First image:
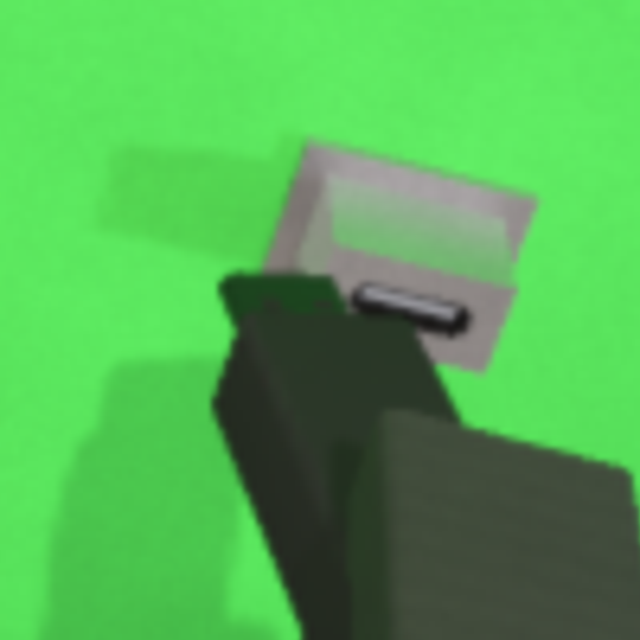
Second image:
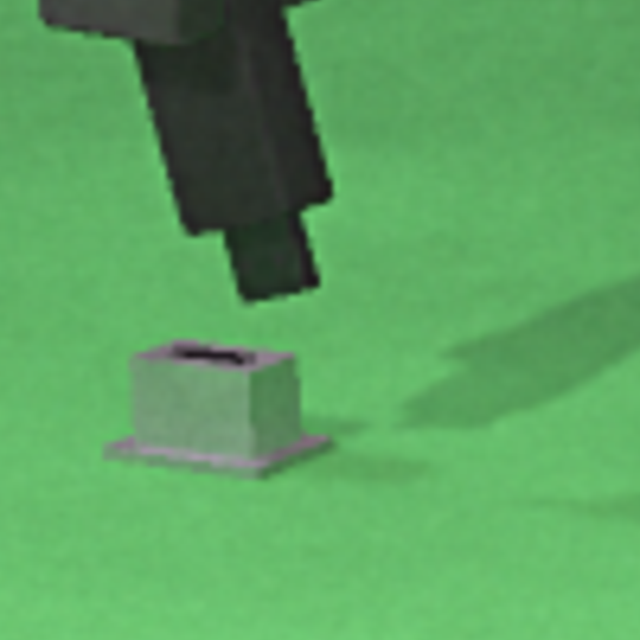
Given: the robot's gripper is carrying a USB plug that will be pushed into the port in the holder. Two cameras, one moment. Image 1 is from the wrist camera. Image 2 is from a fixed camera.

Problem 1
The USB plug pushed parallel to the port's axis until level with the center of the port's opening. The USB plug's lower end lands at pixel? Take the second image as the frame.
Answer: (285, 382)

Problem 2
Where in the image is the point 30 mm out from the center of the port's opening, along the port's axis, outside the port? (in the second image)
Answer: (196, 27)

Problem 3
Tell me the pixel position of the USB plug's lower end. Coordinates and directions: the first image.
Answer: (276, 285)

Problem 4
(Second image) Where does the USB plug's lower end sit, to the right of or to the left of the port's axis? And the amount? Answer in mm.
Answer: 6.1 mm right

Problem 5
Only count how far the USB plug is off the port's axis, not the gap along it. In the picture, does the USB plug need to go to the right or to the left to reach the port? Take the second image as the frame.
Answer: It needs to go to the left.

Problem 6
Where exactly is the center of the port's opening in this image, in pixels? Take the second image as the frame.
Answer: (213, 355)

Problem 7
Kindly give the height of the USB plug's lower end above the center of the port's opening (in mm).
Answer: 7.9

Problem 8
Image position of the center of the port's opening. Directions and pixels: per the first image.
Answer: (410, 310)

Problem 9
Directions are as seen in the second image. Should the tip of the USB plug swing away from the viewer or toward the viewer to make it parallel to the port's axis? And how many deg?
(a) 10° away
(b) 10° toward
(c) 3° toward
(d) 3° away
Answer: a

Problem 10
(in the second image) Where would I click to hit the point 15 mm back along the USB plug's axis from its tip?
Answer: (236, 130)

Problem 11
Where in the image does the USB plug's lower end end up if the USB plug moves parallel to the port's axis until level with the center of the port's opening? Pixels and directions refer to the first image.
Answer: (270, 212)

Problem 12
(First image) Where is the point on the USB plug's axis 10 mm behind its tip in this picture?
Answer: (325, 394)

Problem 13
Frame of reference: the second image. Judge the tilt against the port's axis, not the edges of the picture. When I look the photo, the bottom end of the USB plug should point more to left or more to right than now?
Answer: left

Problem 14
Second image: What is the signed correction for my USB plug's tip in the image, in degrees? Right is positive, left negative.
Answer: -12°

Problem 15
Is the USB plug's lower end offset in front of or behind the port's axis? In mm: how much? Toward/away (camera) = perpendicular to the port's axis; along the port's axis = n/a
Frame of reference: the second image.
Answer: 10.7 mm in front

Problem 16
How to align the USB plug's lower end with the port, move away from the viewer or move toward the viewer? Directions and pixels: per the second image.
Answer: away

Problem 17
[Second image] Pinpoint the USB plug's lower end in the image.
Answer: (281, 295)
